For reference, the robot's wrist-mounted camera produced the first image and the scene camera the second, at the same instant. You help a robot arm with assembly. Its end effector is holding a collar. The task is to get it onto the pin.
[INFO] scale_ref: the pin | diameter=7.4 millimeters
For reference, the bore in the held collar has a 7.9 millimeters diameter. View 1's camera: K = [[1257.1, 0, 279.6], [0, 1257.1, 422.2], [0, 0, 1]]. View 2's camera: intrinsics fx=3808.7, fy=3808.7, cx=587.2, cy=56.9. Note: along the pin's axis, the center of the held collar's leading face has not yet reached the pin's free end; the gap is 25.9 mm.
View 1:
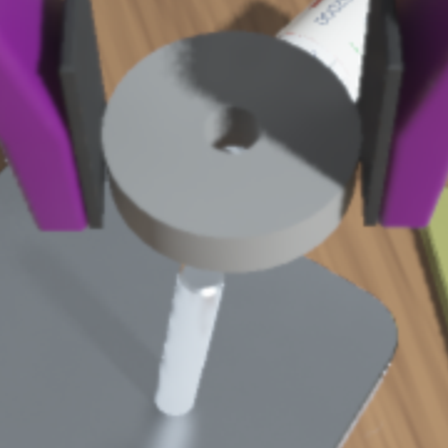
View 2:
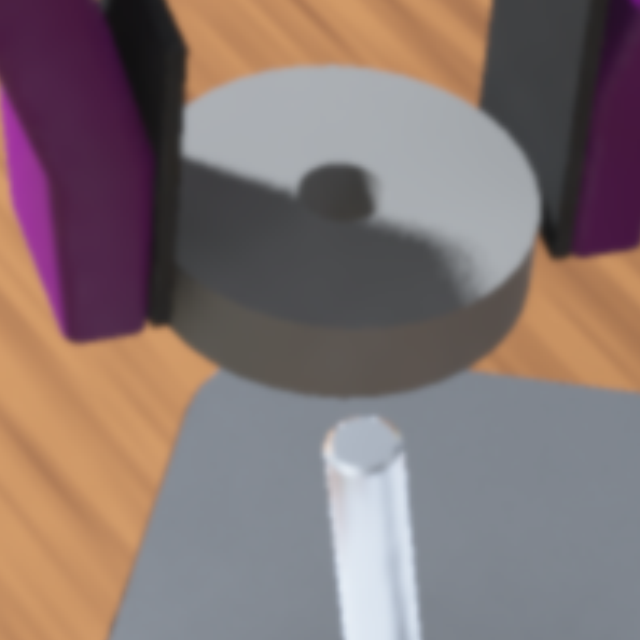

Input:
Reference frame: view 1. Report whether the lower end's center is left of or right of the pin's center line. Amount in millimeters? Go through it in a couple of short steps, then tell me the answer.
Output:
Lower end at x=232, y=168, pin at x=202, y=273
Gap along the axis ≈ 25.9 mm
Pushed straight on, it lands at x=208, y=273
Its miss has a component of 6.2 px right
Scale that way ≈ 6.27 px/mm
Offset = 6.2 / 6.27 = 1.0 mm
Answer: right, 1.0 mm
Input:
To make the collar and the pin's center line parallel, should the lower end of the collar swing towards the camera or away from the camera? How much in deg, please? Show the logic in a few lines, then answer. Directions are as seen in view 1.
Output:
If it were straight, the collar would be seen about 41° from end-on
It's seen about 37° from end-on
Its tail end leans 41 - 37 = 4° towards the camera, so its lower end points away from the camera
Answer: towards, 4°
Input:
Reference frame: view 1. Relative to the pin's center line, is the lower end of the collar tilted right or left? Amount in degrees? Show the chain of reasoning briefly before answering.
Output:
Lower end at x=232, y=168
10 mm back along its center line: x=232, y=123
If it were straight, that would be at x=244, y=120
The difference has a component of 11.1 px left
At about 7.41 px/mm, that's 11.1 / 7.41 = 1.5 mm
Its tail end leans asin(1.5 / 10) = 9° that way, so its lower end points right
Answer: right, 9°
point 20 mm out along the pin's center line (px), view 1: x=219, y=194
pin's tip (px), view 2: x=363, y=442
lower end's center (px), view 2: x=334, y=263
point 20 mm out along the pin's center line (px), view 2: x=349, y=302
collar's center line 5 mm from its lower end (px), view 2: x=339, y=221
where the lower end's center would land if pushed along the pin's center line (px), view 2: x=353, y=446
